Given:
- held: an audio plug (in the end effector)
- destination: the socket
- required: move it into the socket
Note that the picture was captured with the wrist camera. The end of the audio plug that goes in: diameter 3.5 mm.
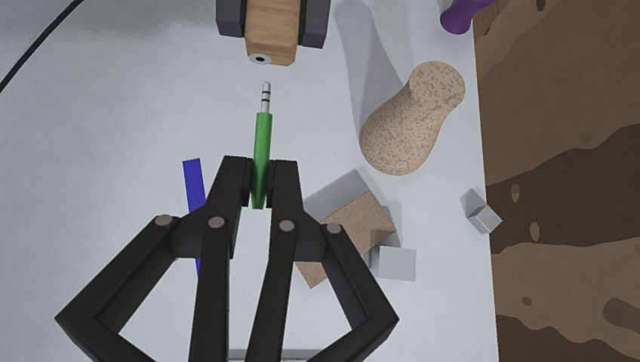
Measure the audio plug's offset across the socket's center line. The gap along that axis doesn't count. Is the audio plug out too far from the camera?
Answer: Yes
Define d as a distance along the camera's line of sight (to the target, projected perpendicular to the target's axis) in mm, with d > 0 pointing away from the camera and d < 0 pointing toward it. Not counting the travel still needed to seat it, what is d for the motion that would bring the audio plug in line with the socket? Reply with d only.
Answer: -2
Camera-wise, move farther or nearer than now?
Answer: Nearer
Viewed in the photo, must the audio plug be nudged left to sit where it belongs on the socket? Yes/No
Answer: Yes
